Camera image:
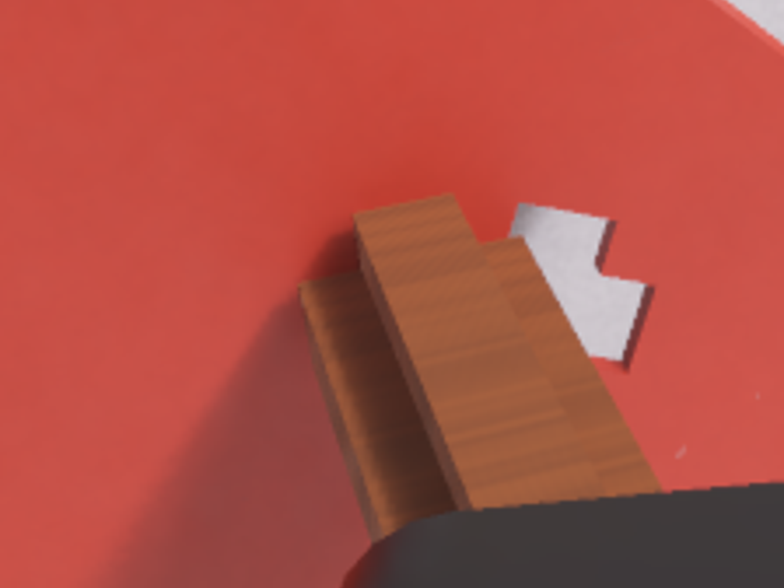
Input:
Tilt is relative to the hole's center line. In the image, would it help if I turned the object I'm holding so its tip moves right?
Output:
Yes
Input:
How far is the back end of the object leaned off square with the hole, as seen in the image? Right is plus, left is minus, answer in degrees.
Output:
2.4°
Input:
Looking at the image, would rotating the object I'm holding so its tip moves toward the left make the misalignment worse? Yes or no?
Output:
Yes
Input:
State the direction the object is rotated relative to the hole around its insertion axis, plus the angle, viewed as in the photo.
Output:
counterclockwise, 23.4°
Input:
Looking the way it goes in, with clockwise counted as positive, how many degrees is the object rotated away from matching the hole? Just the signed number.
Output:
-23.4
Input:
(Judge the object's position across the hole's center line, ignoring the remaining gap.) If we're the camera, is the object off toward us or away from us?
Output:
toward us
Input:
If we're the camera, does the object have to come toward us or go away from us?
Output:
away from us
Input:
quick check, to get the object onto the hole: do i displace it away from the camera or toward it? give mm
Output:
away from the camera, 3.6 mm
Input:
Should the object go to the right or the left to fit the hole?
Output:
It should go to the right.
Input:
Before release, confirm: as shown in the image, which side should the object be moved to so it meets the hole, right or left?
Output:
Right
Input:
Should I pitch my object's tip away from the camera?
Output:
Yes.
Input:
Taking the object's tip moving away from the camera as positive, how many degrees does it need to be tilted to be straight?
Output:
3.3°
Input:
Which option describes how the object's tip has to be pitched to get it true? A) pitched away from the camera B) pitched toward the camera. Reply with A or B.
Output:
A
